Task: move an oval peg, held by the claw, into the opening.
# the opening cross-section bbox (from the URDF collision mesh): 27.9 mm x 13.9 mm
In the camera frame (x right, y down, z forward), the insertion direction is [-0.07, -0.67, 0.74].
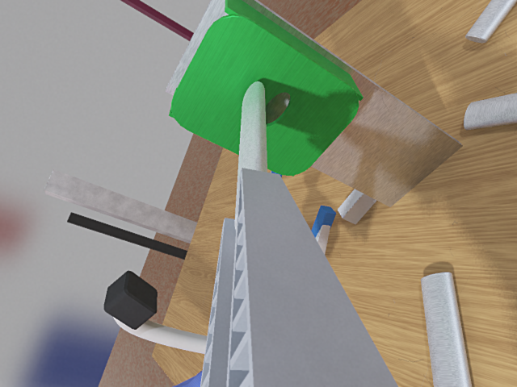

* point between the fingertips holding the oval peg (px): (249, 200)
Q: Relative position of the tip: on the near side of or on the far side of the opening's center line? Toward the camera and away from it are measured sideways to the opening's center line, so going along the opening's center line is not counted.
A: near side
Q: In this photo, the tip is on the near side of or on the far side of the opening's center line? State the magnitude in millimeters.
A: near side, 12.5 mm
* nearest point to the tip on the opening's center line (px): (276, 114)
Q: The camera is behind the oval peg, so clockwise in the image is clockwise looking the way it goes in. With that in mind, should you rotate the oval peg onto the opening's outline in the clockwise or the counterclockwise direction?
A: Rotate it in the clockwise direction.
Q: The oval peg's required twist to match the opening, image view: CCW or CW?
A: CW
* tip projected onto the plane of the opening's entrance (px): (252, 95)
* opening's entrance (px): (275, 109)
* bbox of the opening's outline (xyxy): [260, 92, 290, 126]
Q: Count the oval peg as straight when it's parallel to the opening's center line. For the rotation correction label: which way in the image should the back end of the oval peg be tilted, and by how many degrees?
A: Right, 3.2°
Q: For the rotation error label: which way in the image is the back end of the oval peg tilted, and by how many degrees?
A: Left, 3.2°
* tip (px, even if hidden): (253, 100)
